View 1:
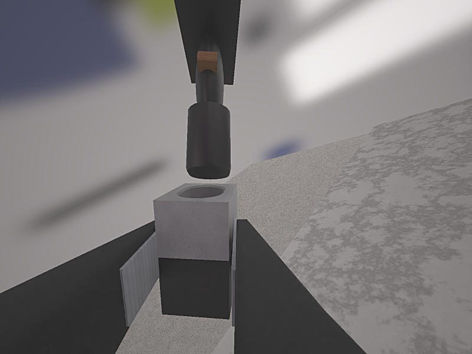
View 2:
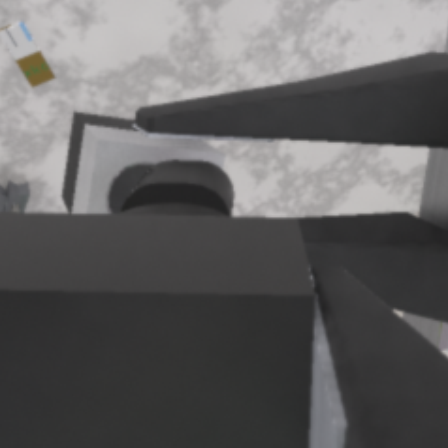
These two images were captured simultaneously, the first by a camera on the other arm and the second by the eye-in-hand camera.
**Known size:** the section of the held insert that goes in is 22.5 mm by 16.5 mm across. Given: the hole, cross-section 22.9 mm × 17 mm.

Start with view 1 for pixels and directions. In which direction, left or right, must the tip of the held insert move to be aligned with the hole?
Left
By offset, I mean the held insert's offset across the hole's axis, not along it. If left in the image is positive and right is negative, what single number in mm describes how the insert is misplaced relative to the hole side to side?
-2.8 mm
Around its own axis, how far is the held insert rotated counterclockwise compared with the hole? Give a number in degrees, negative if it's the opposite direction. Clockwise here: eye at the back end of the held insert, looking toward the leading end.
10.0
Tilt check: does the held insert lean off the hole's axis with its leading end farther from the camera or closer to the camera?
Closer
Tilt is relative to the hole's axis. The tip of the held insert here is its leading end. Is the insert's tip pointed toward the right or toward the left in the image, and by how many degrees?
Toward the left, 2.4°
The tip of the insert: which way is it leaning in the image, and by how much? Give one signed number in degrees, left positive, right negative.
2.4°
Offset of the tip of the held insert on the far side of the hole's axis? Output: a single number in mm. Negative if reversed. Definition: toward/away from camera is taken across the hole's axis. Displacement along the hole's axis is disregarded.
-5.9
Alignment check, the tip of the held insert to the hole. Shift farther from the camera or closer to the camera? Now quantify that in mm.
5.9 mm farther
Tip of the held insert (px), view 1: (209, 173)
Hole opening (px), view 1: (202, 190)
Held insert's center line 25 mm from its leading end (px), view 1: (209, 114)
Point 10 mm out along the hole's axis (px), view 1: (201, 166)
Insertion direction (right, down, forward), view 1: [0.00, 0.98, 0.18]
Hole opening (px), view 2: (155, 199)
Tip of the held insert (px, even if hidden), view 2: (187, 192)
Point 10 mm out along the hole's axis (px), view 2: (166, 210)
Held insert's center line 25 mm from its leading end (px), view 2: (174, 224)
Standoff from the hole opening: 8.0 mm
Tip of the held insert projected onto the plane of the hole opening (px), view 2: (178, 184)
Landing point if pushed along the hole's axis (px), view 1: (209, 193)
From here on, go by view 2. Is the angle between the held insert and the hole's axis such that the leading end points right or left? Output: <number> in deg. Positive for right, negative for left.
22.0
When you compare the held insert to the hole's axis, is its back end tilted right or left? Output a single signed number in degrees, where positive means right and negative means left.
-22.0
